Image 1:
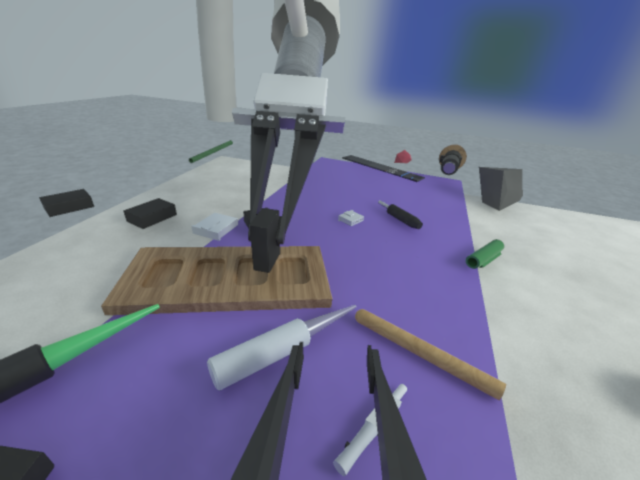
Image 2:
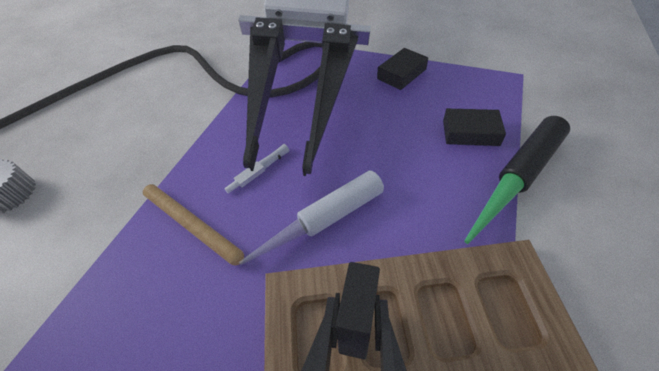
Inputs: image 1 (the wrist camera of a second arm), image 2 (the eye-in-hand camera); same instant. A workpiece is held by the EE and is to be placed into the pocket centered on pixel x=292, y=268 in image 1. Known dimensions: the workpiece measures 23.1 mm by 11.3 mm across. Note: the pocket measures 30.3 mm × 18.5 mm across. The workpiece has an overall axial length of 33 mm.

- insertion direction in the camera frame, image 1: [-0.07, 0.84, 0.53]
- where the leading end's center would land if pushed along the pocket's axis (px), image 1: (267, 267)

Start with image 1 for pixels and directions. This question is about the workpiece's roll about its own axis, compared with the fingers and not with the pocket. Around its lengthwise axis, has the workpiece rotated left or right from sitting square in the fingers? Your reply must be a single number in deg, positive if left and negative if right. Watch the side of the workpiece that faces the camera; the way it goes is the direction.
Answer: 8.3
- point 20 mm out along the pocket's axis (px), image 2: (312, 319)
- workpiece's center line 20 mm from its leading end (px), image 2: (358, 309)
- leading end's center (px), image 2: (357, 326)

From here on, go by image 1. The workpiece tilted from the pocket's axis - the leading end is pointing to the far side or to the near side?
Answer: far side

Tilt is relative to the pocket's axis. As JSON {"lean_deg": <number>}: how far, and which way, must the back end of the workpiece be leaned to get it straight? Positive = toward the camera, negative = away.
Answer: {"lean_deg": -1.7}
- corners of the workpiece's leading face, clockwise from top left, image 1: (265, 250), (280, 252), (269, 273), (252, 270)

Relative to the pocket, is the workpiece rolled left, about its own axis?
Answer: yes

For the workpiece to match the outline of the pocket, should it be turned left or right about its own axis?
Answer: right
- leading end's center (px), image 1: (267, 261)
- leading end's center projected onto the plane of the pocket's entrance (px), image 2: (357, 330)
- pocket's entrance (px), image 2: (317, 334)
